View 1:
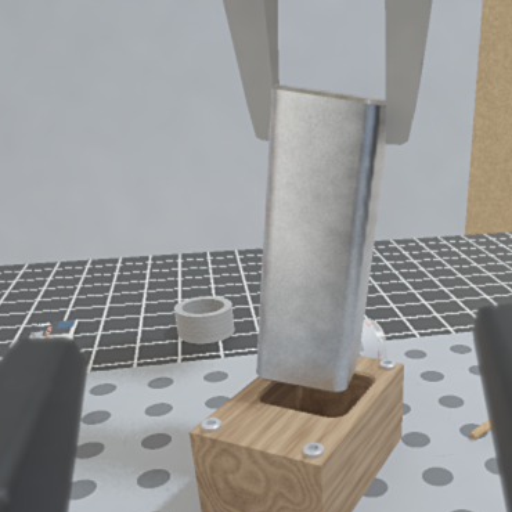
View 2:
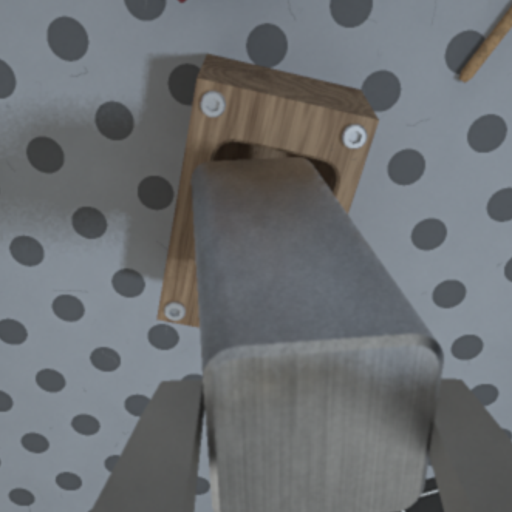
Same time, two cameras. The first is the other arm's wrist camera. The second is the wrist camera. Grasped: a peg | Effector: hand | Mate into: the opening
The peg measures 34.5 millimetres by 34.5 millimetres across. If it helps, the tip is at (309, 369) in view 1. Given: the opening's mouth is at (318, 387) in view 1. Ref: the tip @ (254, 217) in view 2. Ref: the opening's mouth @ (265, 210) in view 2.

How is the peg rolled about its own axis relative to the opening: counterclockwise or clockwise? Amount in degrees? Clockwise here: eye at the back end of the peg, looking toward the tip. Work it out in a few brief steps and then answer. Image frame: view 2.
Across its tip, its midline runs from (198, 221) to (309, 214)
Matched to the opening, that would run from (199, 208) to (307, 227)
So it's rolled about 14° counterclockwise
Answer: counterclockwise, 14°
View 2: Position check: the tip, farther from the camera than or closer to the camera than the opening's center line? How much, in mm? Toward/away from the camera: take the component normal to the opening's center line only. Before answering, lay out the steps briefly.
View 2: tip at (254, 217), opening at (265, 210)
View 1: tip at (309, 369), opening at (318, 387)
Let g be the gap along the axis, d the offset away from view 2's camera, and s the offset to the right in view 2
s ≈ -3.4 mm
In view 2 it looks 2.0 mm out along the axis: 0.39 g + 0.92 d + 0.02 s = 2.0
In view 1 it looks 7.3 mm out along the axis: 0.88 g - 0.46 d - 0.12 s = 7.3
Solving: g = 7.4 mm, d = -0.9 mm
Answer: closer, 0.9 mm
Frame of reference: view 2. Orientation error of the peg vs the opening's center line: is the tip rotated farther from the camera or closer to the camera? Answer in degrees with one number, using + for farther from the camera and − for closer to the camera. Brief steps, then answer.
Tip at (254, 217)
50 mm back along its center line: (278, 296)
If it were straight, that would be at (252, 308)
The difference has a component of 11.9 px closer to the camera
At about 3.91 px/mm, that's 11.9 / 3.91 = 3.0 mm
Its back end leans asin(3.0 / 50) = 3° that way, so its tip points farther from the camera
Answer: 3
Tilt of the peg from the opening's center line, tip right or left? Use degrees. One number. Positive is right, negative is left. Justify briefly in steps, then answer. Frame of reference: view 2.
Tip at (254, 217)
50 mm back along its center line: (278, 296)
If it were straight, that would be at (252, 308)
The difference has a component of 26.2 px right
At about 4.58 px/mm, that's 26.2 / 4.58 = 5.7 mm
Its back end leans asin(5.7 / 50) = 7° that way, so its tip points left
Answer: -7
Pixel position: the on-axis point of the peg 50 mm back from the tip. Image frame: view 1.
(321, 242)
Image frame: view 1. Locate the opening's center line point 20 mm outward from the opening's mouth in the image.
(316, 341)
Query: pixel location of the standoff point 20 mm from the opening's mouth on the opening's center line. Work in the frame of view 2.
(266, 239)
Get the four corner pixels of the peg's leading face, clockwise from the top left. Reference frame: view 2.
(194, 165), (310, 159), (308, 265), (201, 271)
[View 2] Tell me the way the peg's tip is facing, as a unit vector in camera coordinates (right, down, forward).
[-0.10, -0.48, 0.87]
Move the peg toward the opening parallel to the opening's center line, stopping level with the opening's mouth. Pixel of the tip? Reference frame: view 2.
(254, 207)
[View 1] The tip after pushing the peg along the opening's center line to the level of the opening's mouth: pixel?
(310, 385)
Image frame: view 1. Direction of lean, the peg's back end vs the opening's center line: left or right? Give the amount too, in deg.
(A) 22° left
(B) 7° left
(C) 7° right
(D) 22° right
C
